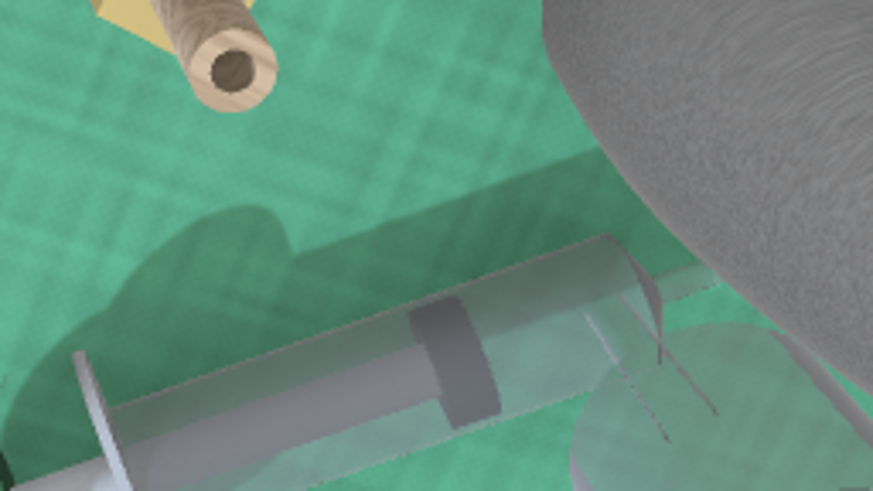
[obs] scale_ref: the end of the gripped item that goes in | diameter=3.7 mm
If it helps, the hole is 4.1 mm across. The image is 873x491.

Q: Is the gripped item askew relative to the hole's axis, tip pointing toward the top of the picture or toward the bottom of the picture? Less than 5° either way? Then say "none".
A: none

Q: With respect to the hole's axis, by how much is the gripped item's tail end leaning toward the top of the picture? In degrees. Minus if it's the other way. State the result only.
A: -1

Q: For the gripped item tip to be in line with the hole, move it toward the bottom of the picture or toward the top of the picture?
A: up

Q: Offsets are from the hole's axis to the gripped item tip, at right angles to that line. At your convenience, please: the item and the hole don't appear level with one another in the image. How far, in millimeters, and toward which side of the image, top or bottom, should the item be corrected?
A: Toward the top, 2.0 mm

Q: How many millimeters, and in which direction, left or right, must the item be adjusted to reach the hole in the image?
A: 18.8 mm, left
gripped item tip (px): (606, 309)
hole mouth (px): (233, 71)
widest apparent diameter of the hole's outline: 47 px
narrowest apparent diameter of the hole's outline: 42 px
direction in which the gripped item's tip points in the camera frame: [-0.01, -0.39, 0.92]
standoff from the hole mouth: 48.4 mm
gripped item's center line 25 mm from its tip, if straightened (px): (730, 471)
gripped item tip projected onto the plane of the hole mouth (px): (439, 92)
